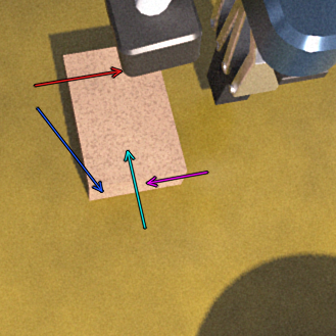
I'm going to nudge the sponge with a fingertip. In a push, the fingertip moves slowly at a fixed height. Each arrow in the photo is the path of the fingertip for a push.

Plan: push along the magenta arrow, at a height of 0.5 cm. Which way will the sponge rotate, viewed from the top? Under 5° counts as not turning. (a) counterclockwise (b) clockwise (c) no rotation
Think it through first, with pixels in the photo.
The push goes from [207, 172] to [147, 183].
In the photo, it goes mostly left.
The center of mass is at [121, 119]. Projected to the push's height, it's at [121, 124].
The push's line passes below the center of mass.
Pushing left, below the center of mass, turns it clockwise.
Answer: b
